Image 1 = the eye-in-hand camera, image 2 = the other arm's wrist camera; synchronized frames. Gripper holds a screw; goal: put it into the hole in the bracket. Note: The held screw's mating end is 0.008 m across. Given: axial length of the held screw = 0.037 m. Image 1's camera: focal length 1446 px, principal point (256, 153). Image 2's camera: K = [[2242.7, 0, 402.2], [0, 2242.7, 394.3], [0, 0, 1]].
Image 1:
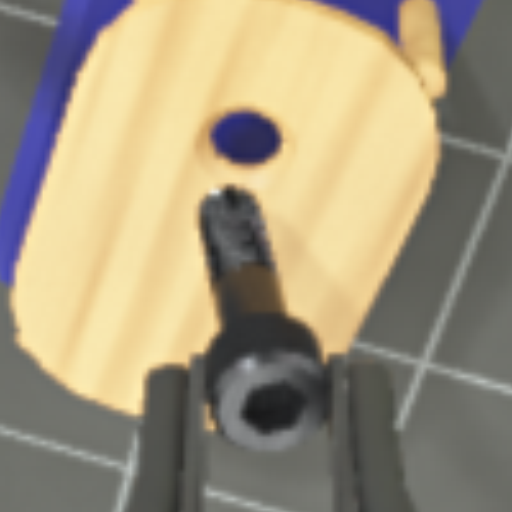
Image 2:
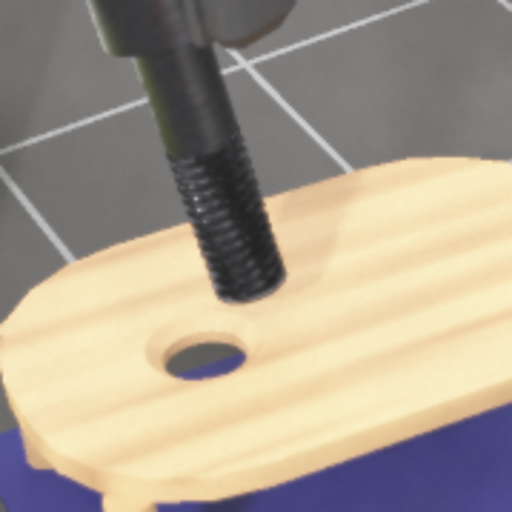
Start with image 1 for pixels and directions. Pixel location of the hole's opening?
(245, 148)
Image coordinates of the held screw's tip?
(228, 211)
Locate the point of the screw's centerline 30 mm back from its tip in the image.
(263, 364)
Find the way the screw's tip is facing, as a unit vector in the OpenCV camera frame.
[-0.14, -0.48, 0.87]
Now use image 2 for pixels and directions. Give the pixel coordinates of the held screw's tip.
(251, 285)
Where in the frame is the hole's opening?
(203, 344)
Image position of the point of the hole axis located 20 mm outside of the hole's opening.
(177, 179)
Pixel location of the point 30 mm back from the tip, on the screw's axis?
(162, 21)
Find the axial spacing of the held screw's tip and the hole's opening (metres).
0.0051 m
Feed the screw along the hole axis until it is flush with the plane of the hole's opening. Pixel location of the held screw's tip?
(257, 326)
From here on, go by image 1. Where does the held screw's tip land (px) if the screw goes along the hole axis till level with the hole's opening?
(230, 187)
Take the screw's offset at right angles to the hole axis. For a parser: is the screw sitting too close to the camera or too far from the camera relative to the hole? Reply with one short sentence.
It is too far from the camera.
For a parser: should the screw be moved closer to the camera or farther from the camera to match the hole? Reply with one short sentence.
It should be moved closer to the camera.
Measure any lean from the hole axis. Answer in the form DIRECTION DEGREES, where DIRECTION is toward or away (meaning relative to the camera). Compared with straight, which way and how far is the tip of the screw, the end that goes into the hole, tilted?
away 5
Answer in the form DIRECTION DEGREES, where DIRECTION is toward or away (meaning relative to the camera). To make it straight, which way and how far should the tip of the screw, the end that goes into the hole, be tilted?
toward 5
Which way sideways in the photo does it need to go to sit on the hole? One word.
right
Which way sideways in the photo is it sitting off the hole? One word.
left
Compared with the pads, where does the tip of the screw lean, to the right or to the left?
left
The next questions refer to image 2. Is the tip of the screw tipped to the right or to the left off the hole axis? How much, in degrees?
right, 9°
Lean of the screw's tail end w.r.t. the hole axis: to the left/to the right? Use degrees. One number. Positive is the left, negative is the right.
9
